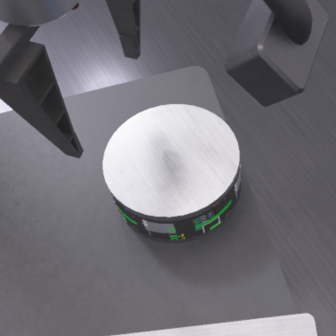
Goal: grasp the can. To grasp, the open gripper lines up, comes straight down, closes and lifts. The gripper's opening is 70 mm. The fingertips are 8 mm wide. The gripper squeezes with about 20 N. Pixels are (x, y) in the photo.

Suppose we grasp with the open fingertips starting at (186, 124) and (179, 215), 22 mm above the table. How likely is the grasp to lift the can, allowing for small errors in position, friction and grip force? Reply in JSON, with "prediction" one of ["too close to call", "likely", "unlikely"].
{"prediction": "unlikely"}
